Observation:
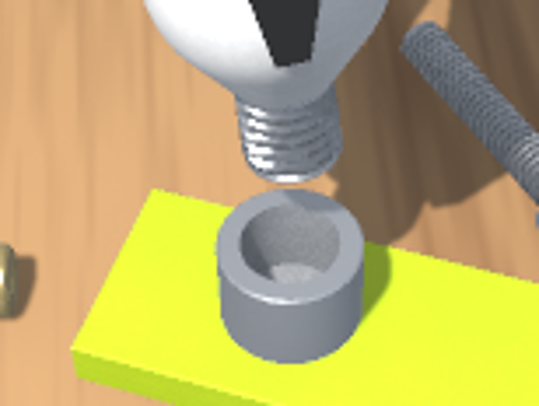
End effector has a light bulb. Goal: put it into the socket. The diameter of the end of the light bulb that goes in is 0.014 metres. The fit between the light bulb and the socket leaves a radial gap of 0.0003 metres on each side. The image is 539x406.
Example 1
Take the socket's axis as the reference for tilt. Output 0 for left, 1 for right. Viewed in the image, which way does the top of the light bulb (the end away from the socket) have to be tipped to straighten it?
1
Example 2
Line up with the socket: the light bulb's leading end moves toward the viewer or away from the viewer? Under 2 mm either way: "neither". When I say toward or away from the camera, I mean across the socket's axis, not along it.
Toward
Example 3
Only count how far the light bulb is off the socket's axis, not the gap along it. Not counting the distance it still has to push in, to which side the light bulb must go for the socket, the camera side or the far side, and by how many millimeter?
To the camera side, 4 mm.
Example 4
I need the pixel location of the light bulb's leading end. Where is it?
(293, 152)
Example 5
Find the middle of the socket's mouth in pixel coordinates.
(289, 243)
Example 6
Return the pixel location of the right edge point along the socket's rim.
(340, 242)
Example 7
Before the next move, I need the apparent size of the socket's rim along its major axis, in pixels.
101 px
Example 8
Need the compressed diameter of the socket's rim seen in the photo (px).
78 px
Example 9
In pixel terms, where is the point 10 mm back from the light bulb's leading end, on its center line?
(285, 96)
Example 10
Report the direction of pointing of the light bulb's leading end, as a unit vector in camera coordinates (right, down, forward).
[0.14, 0.70, 0.70]
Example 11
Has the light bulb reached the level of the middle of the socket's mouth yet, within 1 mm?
No
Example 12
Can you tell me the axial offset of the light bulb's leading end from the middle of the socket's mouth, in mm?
15 mm
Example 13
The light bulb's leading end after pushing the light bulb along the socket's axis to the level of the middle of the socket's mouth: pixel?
(294, 221)
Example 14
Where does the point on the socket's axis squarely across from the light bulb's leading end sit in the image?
(288, 173)
